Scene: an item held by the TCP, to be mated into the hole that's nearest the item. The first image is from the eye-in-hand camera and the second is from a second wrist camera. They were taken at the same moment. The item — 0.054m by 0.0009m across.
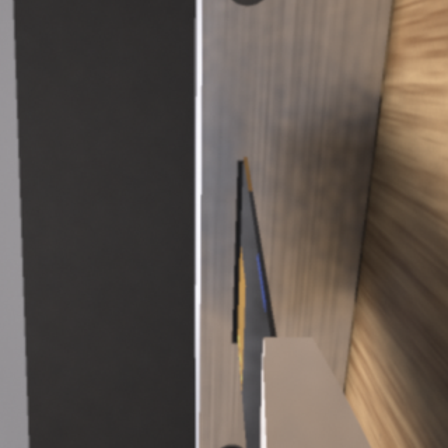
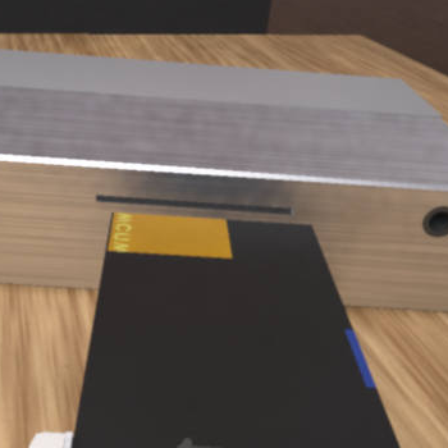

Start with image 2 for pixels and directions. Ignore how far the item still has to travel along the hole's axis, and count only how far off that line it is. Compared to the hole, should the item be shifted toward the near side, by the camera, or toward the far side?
Toward the near side, 1.3 mm.

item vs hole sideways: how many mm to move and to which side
4.2 mm, left

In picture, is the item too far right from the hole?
Yes

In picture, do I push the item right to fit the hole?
No
